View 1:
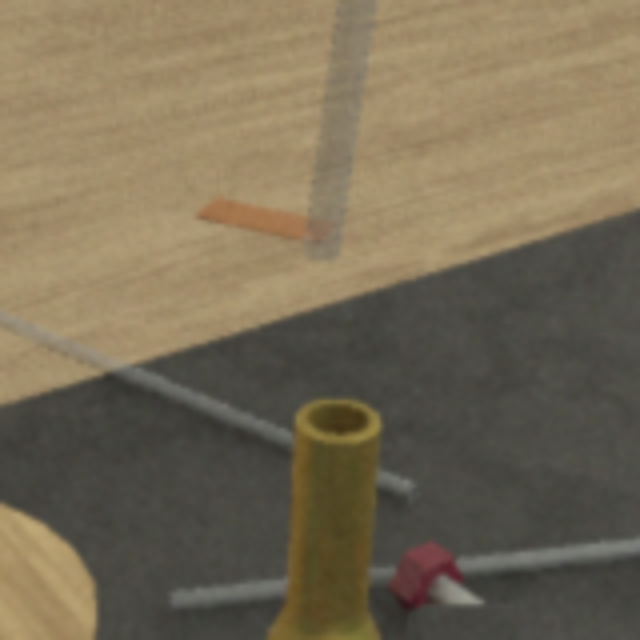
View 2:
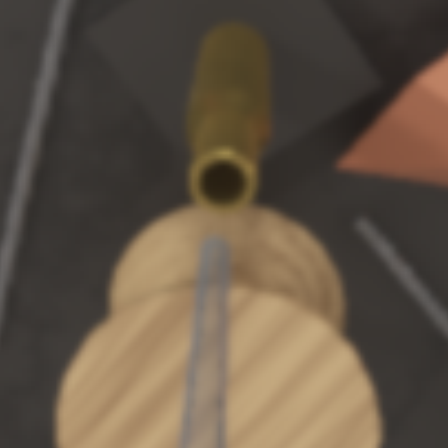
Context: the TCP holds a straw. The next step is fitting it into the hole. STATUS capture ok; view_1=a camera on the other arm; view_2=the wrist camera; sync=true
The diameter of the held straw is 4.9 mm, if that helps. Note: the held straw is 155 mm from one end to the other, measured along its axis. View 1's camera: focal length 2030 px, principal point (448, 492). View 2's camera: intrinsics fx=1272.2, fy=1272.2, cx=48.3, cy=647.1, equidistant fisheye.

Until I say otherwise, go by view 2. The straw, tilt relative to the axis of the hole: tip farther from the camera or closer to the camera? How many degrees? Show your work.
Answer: If it were straight, the straw would be seen about 20° from end-on
It's seen about 15° from end-on
Its back end leans 20 - 15 = 5° closer to the camera, so its tip points farther from the camera
Answer: 5° farther
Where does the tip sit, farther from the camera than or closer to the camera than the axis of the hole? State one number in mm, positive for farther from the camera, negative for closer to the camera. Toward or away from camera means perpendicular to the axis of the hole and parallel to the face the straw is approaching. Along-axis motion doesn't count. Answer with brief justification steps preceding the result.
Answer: View 2: tip at (215, 250), hole at (223, 183)
View 1: tip at (320, 253), hole at (338, 418)
Let g be the gap along the axis, d the offset away from view 2's camera, and s the offset to the right in view 2
s ≈ -0.2 mm
In view 2 it looks 11.2 mm out along the axis: 0.29 g + 0.96 d = 11.2
In view 1 it looks 22.2 mm out along the axis: 0.87 g + 0.19 d - 0.45 s = 22.2
Solving: g = 24.5 mm, d = 4.3 mm
Answer: 4.3
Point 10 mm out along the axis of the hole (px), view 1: (342, 356)
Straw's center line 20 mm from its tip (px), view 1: (340, 118)
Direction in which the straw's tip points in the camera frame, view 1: [-0.16, 0.82, 0.55]
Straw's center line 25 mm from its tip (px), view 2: (212, 293)
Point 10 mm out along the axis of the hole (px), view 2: (221, 200)
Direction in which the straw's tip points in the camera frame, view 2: [0.14, -0.54, 0.83]
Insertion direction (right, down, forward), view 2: [0.15, -0.61, 0.78]
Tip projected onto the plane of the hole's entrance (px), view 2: (219, 205)
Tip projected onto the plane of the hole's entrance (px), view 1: (312, 410)
